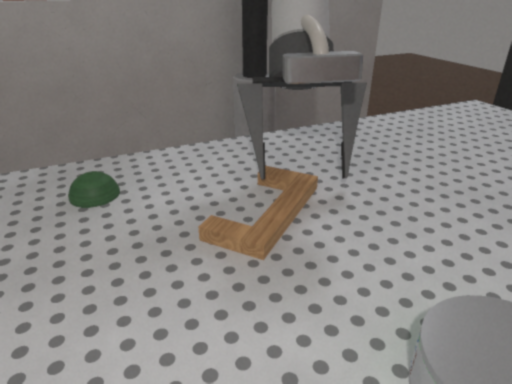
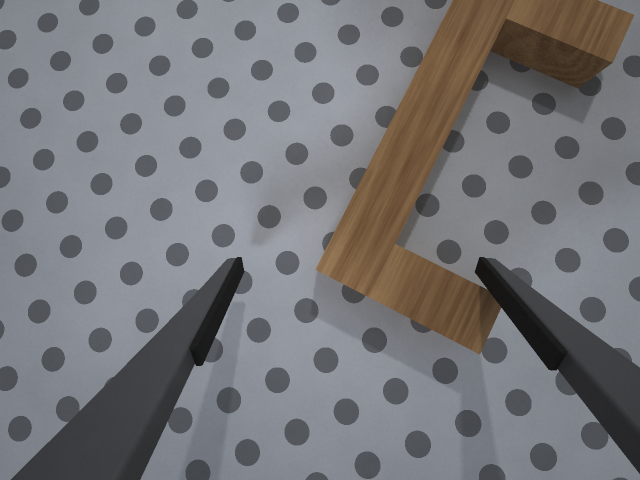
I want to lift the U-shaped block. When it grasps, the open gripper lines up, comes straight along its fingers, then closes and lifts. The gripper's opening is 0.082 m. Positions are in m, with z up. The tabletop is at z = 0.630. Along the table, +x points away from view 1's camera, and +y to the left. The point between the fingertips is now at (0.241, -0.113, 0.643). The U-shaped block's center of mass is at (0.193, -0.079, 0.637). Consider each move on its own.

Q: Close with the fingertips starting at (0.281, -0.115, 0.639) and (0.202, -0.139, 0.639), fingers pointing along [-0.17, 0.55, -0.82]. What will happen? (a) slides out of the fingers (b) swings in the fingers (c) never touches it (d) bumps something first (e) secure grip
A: a

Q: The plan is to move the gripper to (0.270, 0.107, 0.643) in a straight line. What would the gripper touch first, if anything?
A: The U-shaped block

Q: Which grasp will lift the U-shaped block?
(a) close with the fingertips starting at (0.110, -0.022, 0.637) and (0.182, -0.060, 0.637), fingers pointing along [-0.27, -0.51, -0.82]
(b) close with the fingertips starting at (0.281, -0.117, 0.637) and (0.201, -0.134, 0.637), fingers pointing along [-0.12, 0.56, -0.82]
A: (a)

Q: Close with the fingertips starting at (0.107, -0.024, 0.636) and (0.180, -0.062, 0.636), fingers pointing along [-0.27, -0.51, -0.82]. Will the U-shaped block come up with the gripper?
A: Yes.

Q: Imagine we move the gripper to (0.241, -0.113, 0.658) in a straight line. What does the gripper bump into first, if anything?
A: Nothing

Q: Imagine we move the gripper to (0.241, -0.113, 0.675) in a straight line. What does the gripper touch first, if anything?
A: Nothing

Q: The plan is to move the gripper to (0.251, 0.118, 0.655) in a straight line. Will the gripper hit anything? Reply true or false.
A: true
